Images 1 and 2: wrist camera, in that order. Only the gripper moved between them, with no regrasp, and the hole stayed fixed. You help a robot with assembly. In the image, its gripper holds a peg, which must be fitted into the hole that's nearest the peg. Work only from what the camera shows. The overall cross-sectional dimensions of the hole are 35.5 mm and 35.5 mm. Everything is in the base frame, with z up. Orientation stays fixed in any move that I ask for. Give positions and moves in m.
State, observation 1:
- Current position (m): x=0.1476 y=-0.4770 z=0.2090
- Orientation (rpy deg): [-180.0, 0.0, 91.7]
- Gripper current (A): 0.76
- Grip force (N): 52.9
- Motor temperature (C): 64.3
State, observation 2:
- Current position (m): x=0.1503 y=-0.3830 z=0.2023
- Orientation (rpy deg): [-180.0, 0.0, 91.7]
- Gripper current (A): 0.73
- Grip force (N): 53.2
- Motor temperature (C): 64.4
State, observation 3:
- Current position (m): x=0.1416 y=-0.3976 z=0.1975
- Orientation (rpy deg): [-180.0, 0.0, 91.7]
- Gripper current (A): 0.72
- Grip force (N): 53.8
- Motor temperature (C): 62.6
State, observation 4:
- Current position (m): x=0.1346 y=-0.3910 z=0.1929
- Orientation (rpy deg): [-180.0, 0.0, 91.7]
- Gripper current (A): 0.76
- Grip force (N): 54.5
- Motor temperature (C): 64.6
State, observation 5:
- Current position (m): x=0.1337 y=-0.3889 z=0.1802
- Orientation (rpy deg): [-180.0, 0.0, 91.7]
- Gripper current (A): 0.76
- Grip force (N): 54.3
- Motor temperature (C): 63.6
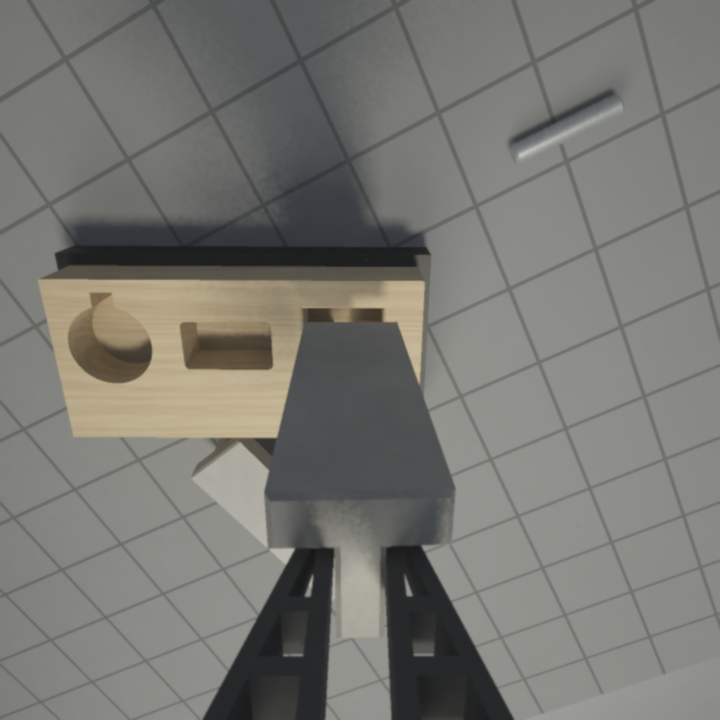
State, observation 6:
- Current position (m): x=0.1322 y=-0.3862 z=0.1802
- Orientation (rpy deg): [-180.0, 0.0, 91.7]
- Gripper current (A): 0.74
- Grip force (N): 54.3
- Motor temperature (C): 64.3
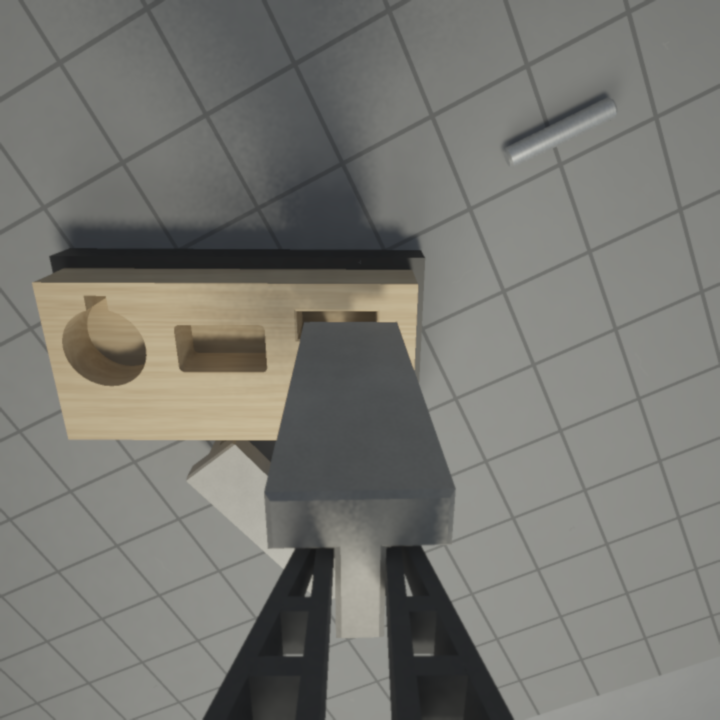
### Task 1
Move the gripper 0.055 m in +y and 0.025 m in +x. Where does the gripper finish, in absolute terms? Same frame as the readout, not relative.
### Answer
x=0.1572 y=-0.3312 z=0.1802
